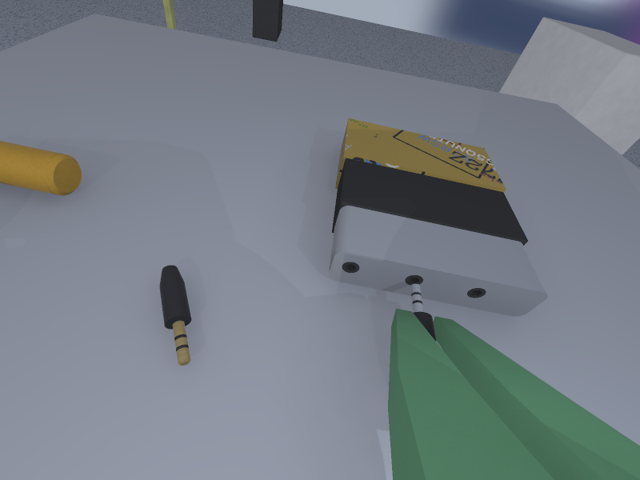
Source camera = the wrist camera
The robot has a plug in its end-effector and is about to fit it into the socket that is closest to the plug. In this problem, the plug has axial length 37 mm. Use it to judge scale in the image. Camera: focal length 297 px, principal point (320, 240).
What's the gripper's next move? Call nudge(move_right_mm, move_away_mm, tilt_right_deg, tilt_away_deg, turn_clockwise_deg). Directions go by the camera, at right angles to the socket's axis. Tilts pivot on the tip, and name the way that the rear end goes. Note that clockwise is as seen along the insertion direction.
nudge(-0.1, -0.1, 0, 0, 0)
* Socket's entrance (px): (414, 280)
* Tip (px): (415, 285)
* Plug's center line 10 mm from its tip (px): (417, 308)
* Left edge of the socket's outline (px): (408, 280)
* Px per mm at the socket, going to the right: 2.7
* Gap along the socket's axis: 2 mm
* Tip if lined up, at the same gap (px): (414, 285)
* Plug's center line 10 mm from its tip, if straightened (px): (417, 308)
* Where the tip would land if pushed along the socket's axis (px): (414, 280)
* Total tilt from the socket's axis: 0°
